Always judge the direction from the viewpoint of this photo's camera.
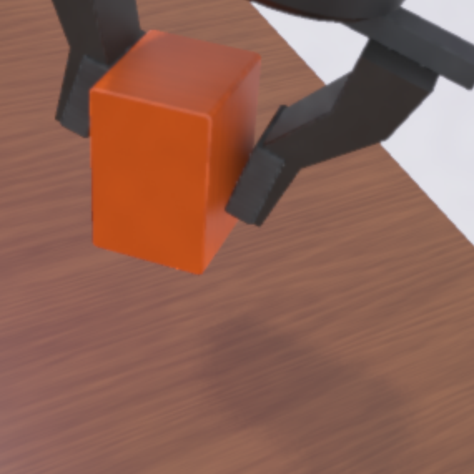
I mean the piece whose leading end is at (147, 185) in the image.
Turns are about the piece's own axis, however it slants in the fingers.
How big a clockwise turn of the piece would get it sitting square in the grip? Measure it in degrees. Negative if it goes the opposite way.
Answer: 18.1
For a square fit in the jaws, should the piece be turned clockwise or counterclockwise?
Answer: Clockwise
